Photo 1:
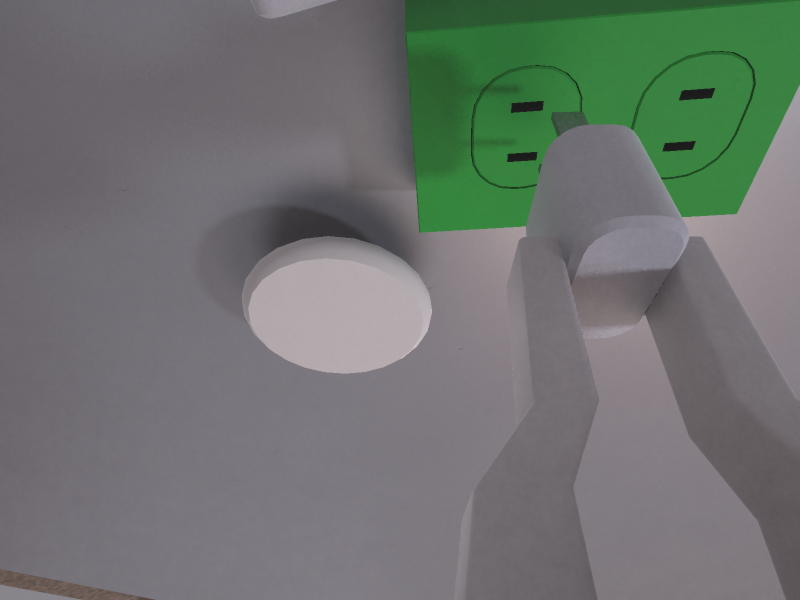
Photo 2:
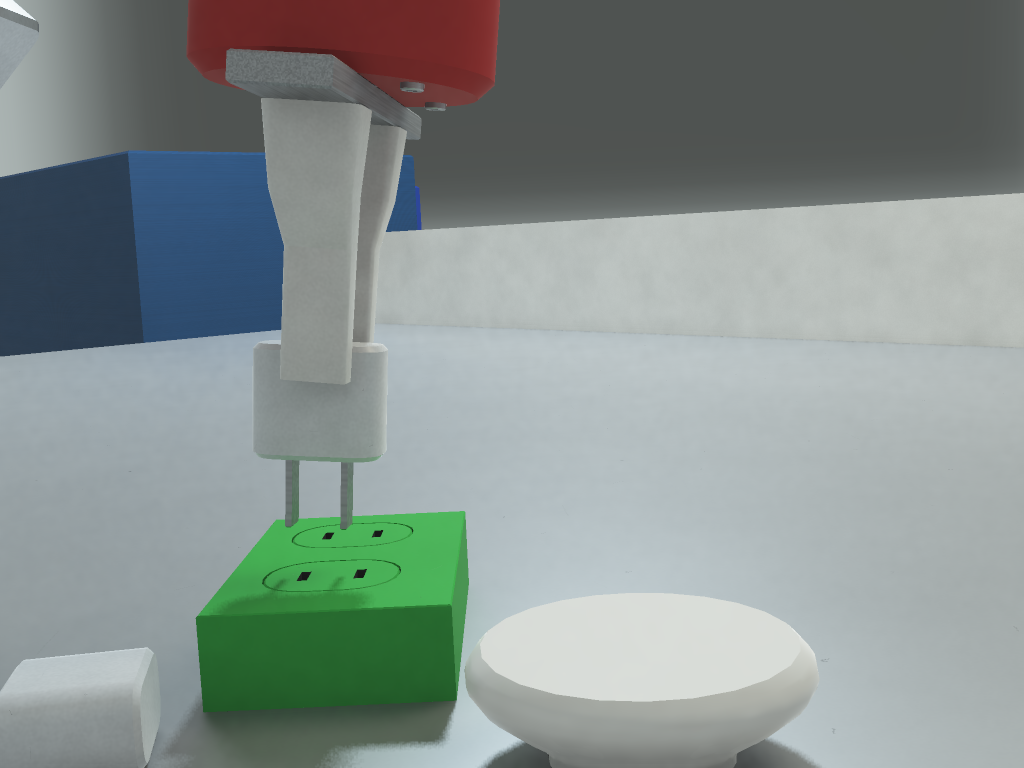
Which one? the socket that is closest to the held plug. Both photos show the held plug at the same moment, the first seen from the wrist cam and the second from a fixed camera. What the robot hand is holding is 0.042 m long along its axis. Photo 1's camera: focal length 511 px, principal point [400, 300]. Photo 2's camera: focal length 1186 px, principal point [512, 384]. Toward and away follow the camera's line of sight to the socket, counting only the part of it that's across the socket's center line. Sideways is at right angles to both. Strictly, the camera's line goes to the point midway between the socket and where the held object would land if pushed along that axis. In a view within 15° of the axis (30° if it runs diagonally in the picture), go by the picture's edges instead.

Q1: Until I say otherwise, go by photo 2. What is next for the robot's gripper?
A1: Swing the held plug's rear end 4° left, pivoting on its tip. Turn it 5° counterclockwise, as seen from its rear end. Move the held plug 2 mm right and 6 mm closer to the camera. Then push it straight in.
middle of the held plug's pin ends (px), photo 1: [559, 141]
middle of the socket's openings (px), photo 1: [524, 132]
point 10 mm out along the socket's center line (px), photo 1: [531, 155]
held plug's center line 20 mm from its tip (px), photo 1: [581, 201]
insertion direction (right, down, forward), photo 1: [0.01, -0.73, 0.69]
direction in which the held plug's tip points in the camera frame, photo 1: [-0.02, -0.77, 0.63]
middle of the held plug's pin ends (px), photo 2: [319, 526]
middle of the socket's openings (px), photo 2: [332, 574]
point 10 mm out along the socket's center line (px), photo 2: [329, 531]
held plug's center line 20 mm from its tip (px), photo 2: [320, 440]
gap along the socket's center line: 10 mm
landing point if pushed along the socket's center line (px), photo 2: [322, 568]
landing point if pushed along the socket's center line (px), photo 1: [550, 118]
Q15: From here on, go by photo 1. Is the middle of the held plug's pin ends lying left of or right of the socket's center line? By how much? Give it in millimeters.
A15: 6 mm right
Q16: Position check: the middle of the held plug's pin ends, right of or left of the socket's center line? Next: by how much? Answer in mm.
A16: 6 mm right
